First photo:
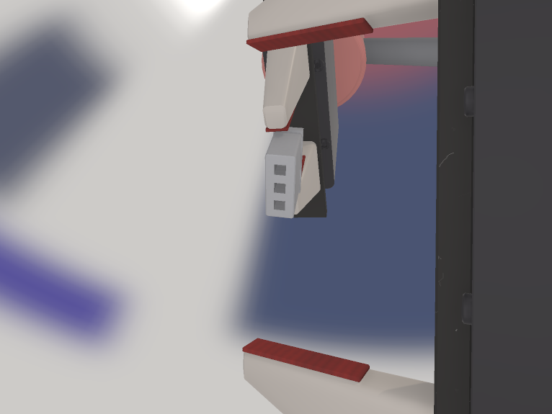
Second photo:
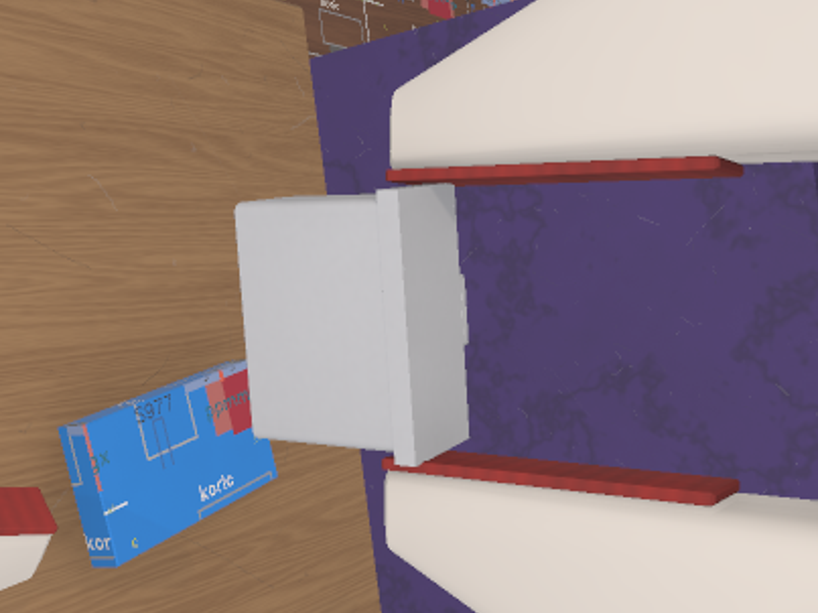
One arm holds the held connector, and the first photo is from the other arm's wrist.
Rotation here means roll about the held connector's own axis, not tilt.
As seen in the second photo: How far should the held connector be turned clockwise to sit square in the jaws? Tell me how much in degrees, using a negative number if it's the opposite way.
+8

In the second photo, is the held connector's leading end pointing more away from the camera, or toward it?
away

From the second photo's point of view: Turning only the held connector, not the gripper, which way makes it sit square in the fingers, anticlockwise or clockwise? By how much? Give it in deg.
clockwise, 8 degrees
